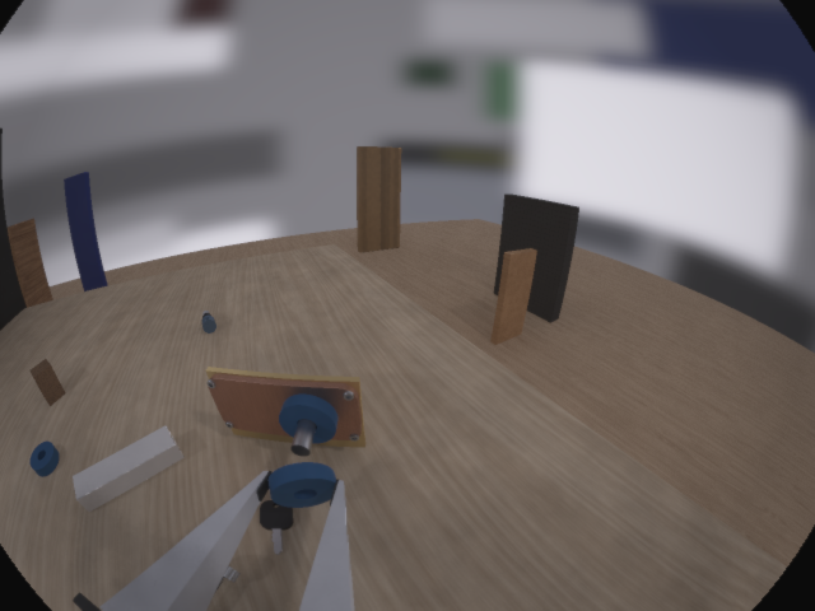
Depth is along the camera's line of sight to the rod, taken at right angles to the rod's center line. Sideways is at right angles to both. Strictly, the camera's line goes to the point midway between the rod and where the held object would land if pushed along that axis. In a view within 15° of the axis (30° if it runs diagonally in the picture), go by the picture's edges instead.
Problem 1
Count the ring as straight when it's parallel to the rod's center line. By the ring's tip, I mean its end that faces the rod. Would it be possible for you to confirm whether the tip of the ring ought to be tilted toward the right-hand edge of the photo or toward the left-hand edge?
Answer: It ought to be tilted toward the right-hand edge.
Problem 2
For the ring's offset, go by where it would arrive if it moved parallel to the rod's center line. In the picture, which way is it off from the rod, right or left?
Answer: right
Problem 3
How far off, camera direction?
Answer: 2 mm too far from the camera.
